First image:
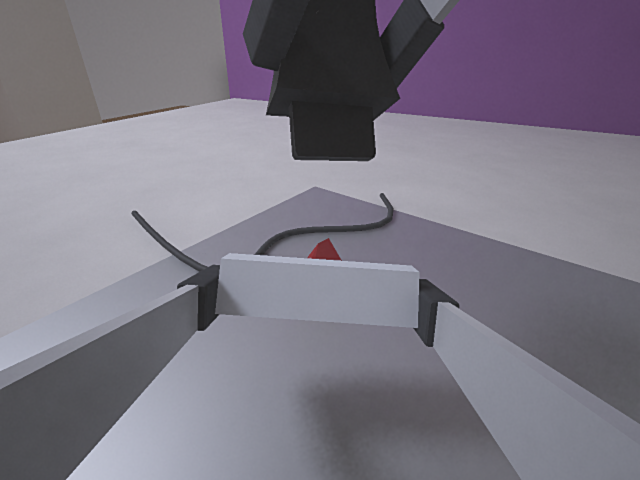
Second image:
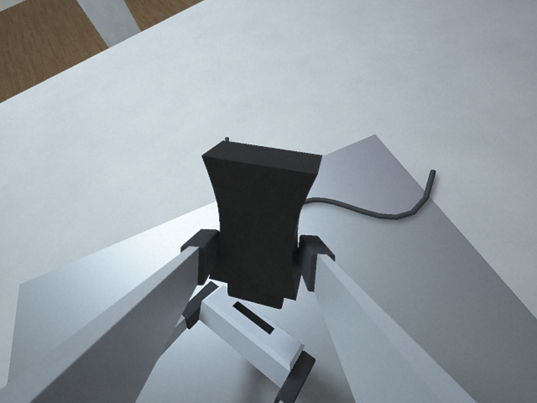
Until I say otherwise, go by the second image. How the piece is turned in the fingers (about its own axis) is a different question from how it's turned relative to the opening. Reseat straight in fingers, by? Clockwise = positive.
-14°

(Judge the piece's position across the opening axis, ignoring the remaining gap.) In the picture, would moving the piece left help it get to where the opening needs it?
No

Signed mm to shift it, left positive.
-1.6 mm

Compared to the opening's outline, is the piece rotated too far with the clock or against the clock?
against

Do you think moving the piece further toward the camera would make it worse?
Yes

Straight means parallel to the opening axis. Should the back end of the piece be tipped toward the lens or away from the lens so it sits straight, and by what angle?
Away from the lens, 2°

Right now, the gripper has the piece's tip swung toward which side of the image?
Right
